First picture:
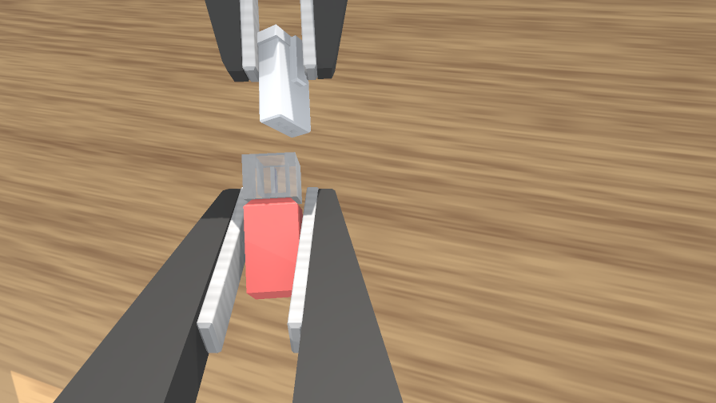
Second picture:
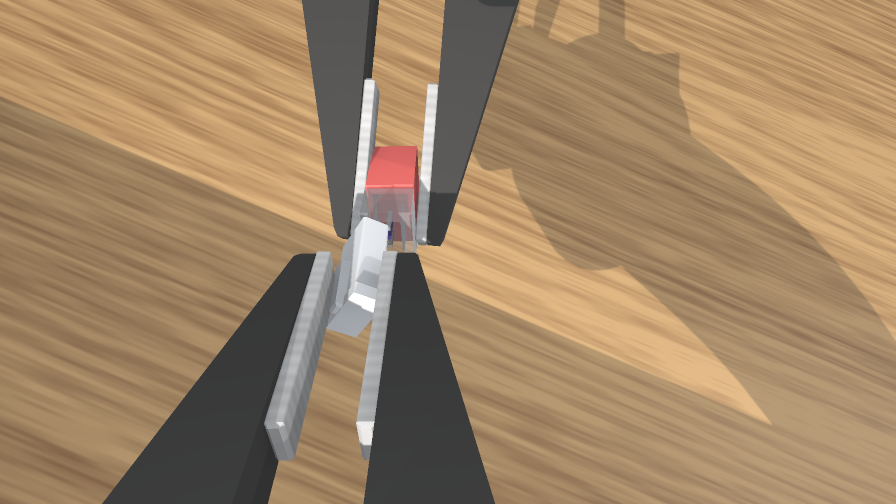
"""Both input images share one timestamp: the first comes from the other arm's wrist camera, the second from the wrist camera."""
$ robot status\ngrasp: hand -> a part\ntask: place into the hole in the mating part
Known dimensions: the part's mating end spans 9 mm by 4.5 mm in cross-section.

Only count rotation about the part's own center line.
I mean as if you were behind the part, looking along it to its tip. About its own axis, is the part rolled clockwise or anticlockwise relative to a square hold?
Clockwise

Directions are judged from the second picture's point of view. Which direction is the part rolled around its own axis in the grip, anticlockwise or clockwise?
Clockwise

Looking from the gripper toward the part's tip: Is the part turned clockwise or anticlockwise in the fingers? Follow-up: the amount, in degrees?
Clockwise, 32°

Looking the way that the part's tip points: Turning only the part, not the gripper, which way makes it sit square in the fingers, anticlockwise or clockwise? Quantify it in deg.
Anticlockwise, 32°
